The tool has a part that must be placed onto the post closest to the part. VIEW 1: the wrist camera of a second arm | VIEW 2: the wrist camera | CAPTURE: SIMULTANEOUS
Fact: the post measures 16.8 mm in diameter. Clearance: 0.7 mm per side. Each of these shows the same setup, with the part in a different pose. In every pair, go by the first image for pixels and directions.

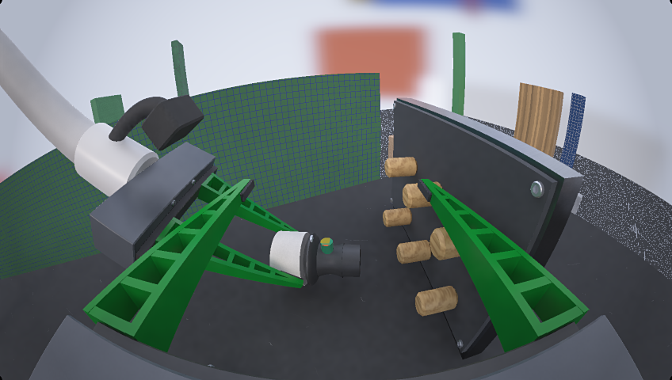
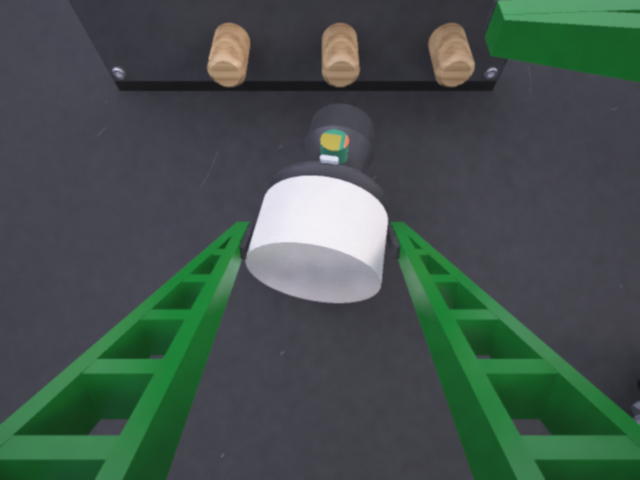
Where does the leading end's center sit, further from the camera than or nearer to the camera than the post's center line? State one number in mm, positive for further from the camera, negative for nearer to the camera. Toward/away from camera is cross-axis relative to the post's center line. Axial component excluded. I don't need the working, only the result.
1.7
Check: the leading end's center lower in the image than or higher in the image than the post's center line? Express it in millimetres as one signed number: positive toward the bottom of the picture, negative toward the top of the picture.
1.5
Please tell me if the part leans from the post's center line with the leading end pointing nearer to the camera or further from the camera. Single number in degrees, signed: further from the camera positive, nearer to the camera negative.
-7
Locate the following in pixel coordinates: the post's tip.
(398, 254)

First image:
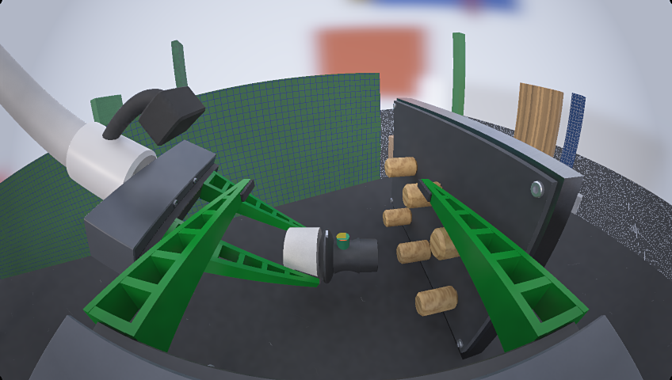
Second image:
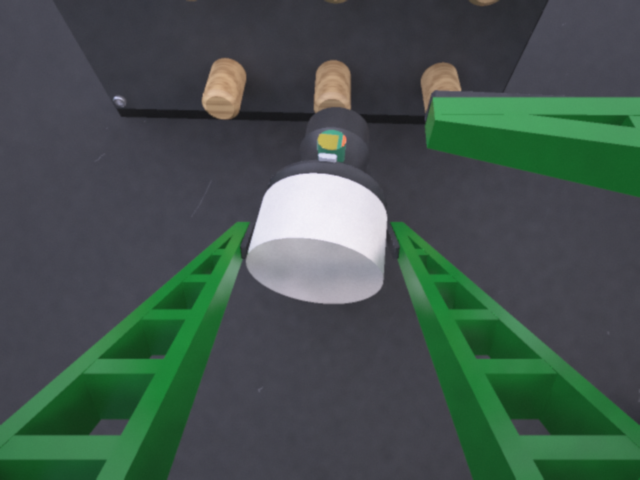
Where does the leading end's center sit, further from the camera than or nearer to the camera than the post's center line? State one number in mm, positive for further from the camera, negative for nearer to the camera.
-5.4
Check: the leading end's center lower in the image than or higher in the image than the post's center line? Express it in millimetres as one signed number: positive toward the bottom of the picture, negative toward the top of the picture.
-1.4
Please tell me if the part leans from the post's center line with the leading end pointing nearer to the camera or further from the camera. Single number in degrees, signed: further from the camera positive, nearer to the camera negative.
-3
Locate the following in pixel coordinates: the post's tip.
(398, 254)

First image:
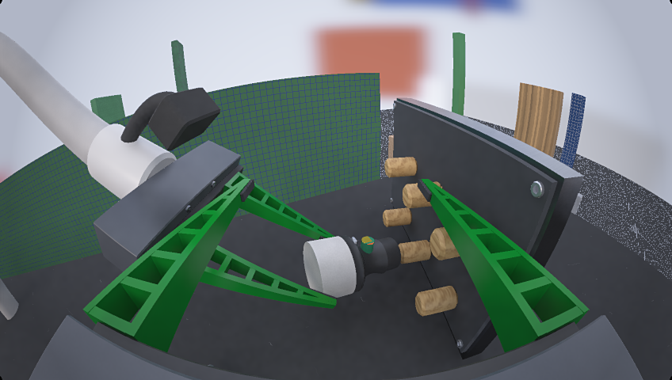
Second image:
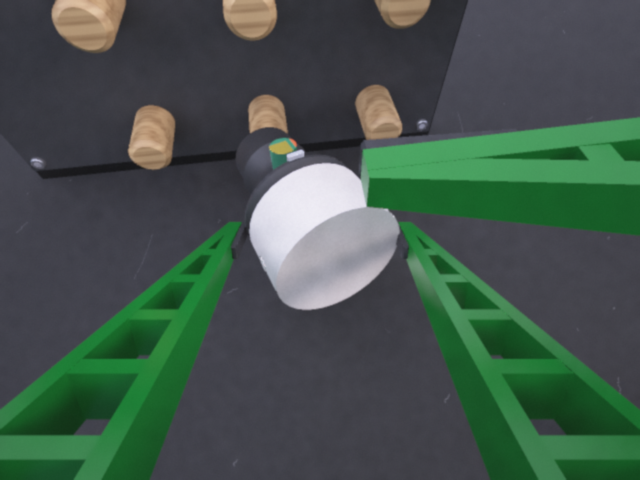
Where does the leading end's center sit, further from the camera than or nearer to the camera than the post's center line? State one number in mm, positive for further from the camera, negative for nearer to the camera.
1.6
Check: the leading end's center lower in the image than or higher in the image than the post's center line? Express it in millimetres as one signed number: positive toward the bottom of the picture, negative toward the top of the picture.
-1.8
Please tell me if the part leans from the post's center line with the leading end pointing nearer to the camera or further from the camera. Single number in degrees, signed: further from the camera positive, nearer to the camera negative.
19
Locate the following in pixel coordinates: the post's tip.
(398, 254)
